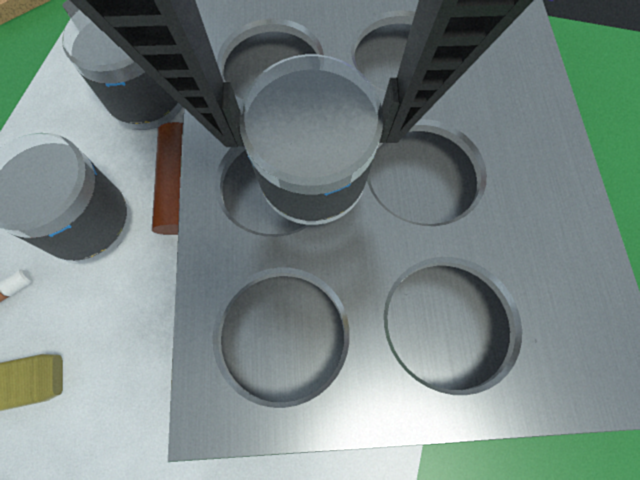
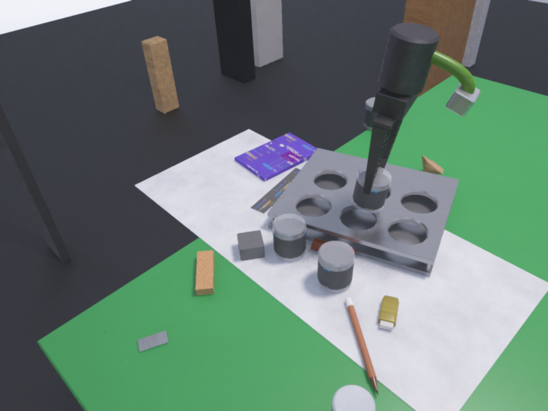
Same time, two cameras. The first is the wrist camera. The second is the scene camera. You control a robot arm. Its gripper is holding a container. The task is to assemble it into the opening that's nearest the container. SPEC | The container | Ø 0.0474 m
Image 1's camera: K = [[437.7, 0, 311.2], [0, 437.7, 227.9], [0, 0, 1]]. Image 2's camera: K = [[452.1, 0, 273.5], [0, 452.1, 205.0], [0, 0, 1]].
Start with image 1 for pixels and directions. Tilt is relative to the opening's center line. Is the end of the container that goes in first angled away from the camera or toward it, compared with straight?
away
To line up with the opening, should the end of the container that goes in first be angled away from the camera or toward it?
toward
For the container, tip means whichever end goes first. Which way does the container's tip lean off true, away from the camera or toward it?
Away
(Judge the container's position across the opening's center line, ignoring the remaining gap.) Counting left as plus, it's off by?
-17.5 mm
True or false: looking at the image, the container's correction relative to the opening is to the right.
False
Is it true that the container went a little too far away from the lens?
No
